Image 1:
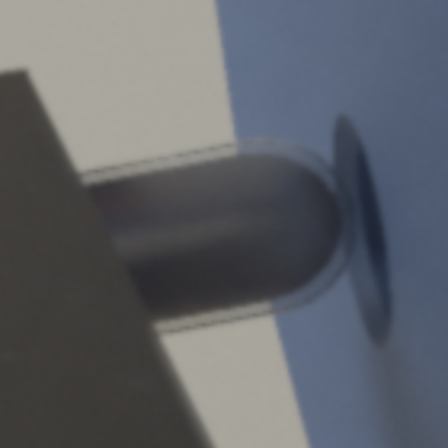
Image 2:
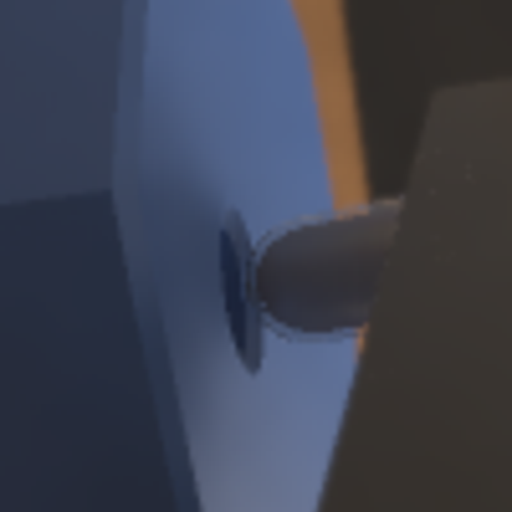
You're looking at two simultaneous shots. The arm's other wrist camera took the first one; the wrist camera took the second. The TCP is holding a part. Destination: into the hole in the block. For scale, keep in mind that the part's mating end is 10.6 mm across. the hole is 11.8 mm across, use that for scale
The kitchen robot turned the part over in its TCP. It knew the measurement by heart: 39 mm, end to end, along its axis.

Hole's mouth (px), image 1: (360, 231)
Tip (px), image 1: (351, 209)
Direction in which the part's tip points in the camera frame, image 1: [0.98, -0.20, -0.07]
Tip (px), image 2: (249, 291)
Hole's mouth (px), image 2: (243, 291)
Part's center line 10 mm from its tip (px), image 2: (364, 270)
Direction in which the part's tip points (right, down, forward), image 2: [-0.98, 0.20, 0.08]
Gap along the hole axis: 0 mm
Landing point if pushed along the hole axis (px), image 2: (246, 291)
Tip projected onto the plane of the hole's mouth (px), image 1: (355, 208)
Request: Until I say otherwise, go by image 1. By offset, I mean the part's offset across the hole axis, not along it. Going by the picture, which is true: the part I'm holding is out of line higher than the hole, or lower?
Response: higher
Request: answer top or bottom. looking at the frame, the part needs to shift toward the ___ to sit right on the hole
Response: bottom
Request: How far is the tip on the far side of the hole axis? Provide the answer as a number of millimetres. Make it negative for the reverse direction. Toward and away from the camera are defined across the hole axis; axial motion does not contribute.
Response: 1
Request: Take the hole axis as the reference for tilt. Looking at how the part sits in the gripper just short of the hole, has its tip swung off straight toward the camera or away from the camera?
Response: Its tip has swung 2° toward the camera.
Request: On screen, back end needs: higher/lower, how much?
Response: Higher, 3°
